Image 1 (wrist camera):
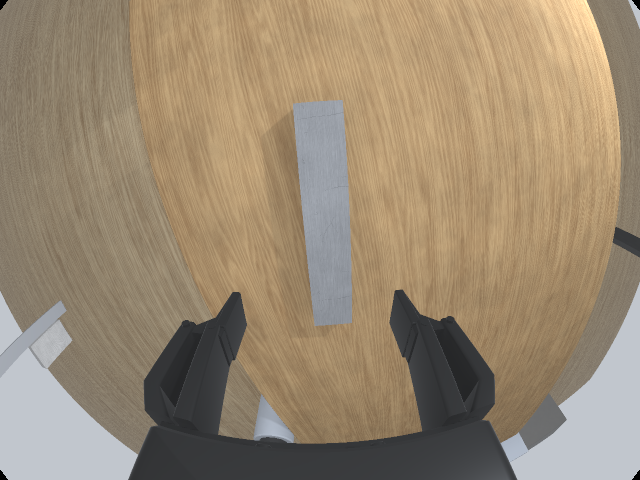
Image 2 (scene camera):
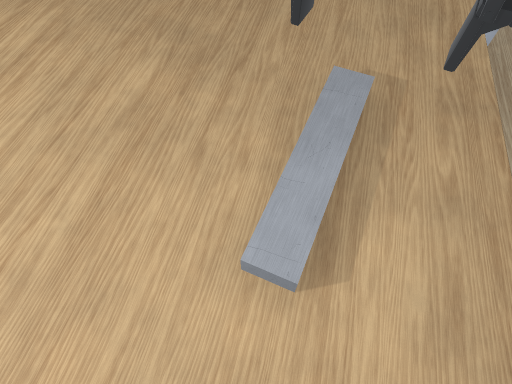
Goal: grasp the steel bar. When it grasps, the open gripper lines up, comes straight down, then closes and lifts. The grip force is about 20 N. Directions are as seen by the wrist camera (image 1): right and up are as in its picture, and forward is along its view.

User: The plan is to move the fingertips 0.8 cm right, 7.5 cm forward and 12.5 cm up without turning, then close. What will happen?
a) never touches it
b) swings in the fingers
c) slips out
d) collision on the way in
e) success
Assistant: b

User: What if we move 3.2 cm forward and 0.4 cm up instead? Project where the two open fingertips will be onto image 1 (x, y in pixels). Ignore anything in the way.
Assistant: (256, 293) and (379, 291)

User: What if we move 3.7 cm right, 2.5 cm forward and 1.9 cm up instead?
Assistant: (304, 275) and (429, 271)

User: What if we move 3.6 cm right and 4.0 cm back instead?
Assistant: (295, 336) and (476, 320)

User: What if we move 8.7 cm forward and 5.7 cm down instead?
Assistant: (273, 339) and (364, 337)

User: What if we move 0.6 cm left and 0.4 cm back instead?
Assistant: (233, 310) and (384, 309)

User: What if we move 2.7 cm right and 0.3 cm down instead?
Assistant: (286, 315) and (429, 308)

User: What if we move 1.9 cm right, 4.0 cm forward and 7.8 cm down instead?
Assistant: (286, 382) and (392, 377)

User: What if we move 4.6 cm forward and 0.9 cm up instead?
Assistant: (260, 282) and (376, 280)
